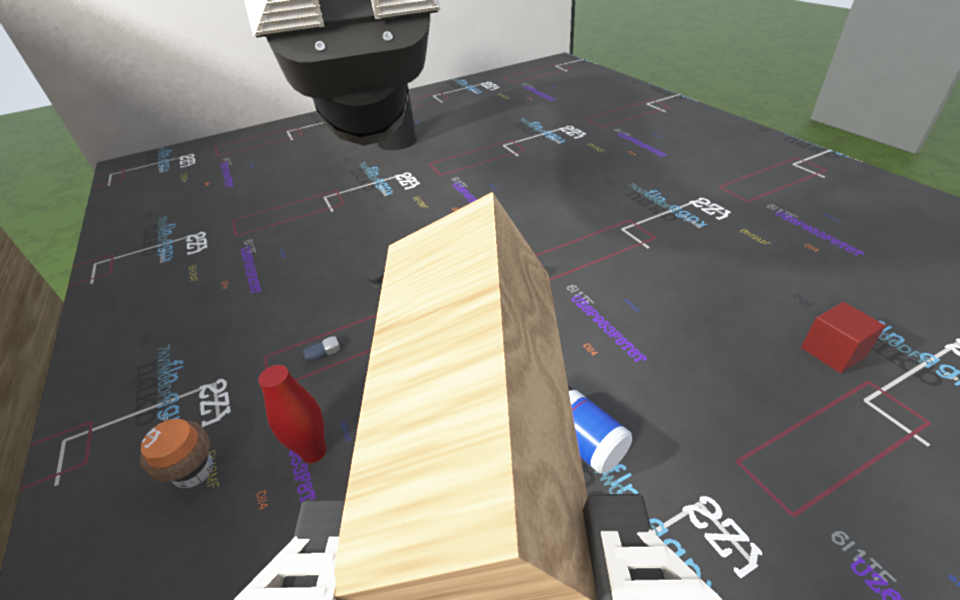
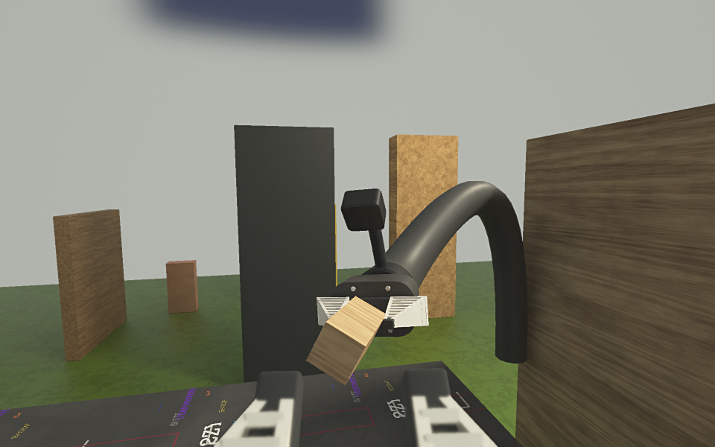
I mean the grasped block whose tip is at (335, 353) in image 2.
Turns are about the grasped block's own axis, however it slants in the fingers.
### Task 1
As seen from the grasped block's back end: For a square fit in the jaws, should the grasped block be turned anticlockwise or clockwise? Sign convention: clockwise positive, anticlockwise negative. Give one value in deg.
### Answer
31
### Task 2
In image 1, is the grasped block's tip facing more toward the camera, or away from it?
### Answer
away
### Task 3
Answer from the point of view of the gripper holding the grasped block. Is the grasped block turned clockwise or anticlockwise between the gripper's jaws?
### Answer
anticlockwise
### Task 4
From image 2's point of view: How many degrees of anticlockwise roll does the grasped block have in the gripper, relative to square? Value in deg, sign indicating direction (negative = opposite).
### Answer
-31
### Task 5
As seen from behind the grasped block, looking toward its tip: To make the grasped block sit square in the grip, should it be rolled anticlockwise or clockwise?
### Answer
clockwise
